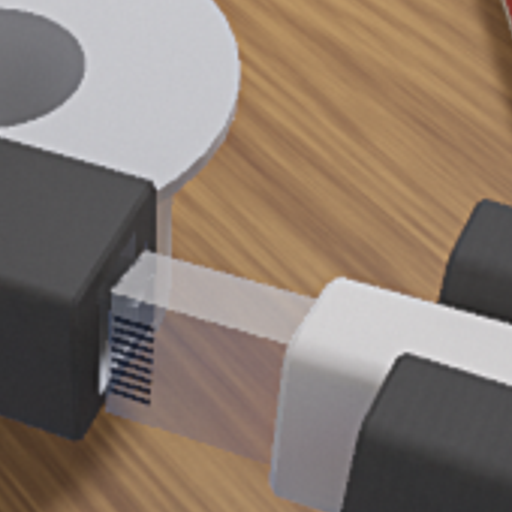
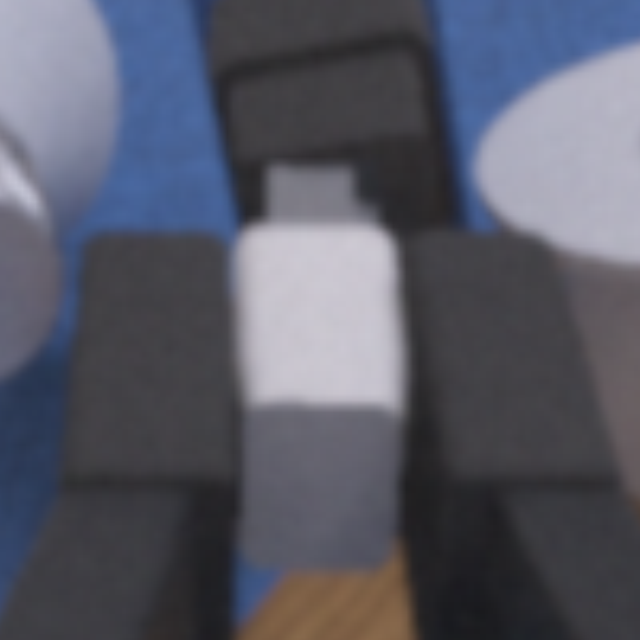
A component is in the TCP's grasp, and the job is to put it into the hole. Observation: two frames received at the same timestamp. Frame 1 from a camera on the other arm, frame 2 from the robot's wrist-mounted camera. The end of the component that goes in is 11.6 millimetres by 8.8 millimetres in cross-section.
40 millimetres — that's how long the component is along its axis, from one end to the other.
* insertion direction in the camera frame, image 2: [0.01, -0.51, 0.86]
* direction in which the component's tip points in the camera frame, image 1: [-0.89, -0.27, 0.37]
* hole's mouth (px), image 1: (118, 313)
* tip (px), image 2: (308, 232)
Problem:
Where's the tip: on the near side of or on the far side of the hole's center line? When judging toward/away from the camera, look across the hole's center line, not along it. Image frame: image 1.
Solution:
near side
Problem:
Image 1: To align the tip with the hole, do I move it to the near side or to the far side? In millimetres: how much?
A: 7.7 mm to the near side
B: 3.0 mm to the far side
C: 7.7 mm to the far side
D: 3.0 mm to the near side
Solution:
B
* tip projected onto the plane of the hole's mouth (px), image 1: (103, 324)
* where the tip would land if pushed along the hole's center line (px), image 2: (307, 222)
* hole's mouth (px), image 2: (344, 232)
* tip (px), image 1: (123, 330)
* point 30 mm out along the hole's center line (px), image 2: (366, 422)
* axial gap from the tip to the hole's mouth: 1.8 mm
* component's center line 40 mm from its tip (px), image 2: (319, 488)
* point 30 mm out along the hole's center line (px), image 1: (478, 428)
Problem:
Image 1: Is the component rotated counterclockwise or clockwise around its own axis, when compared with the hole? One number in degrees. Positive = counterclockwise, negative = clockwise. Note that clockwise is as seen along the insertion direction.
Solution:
-12
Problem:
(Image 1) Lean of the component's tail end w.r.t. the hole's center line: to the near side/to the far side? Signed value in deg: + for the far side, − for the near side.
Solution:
-2
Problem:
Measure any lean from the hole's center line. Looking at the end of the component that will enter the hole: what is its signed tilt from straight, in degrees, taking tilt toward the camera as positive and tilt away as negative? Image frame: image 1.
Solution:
-2°
